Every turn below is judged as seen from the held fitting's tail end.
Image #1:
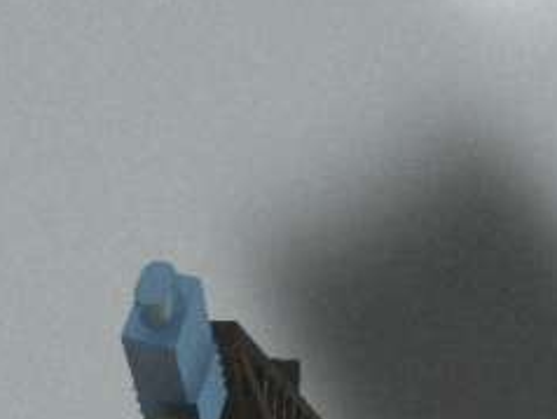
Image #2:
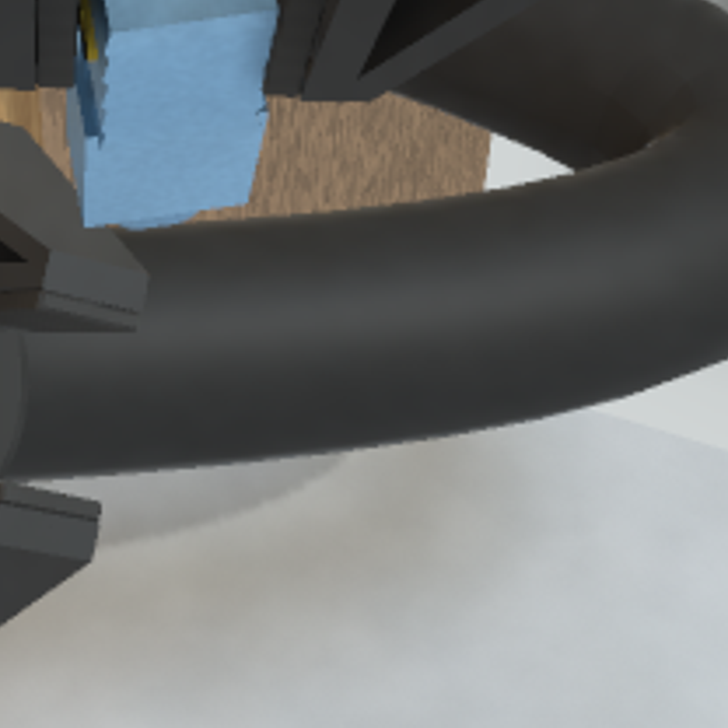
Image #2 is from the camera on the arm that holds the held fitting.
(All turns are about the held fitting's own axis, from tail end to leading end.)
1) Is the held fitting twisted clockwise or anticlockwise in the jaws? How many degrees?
Anticlockwise, 11.3°
